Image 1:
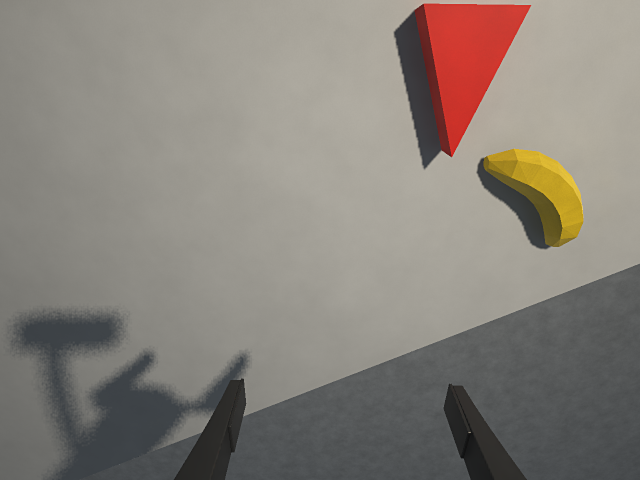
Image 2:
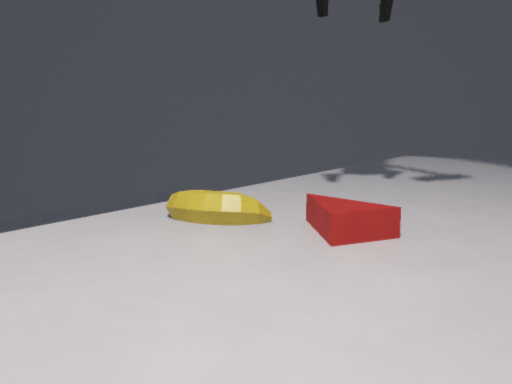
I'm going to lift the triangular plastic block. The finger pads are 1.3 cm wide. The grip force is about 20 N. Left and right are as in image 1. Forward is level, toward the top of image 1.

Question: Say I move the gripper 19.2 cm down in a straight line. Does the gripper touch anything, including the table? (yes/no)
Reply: no
